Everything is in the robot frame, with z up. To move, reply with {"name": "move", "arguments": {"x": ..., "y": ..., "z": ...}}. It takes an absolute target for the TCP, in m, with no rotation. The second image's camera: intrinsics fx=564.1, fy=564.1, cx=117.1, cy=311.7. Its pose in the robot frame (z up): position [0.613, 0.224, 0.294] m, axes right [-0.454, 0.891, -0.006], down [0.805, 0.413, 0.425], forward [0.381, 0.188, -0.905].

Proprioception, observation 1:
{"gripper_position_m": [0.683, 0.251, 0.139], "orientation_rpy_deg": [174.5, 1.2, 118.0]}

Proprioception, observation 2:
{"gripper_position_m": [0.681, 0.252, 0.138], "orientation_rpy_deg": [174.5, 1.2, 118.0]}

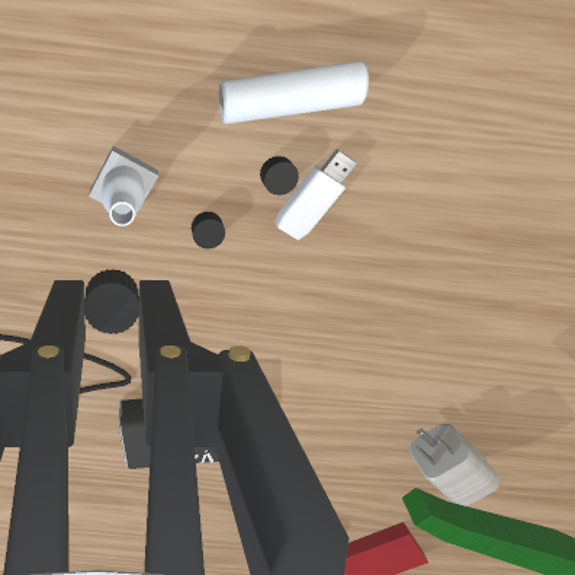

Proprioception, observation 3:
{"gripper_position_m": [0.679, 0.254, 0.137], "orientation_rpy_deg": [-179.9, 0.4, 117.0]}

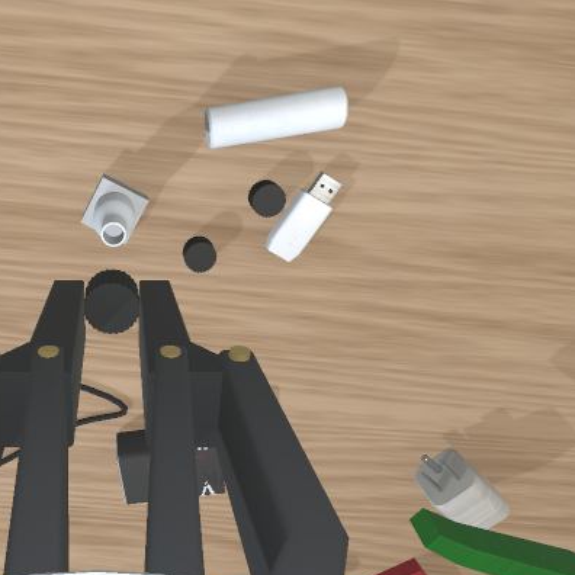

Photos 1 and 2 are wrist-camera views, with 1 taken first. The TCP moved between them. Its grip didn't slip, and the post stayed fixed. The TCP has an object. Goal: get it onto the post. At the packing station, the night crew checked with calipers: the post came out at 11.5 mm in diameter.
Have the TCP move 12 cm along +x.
{"name": "move", "arguments": {"x": 0.799, "y": 0.254, "z": 0.137}}
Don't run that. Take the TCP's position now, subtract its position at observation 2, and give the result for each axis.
[-0.002, 0.002, -0.001]
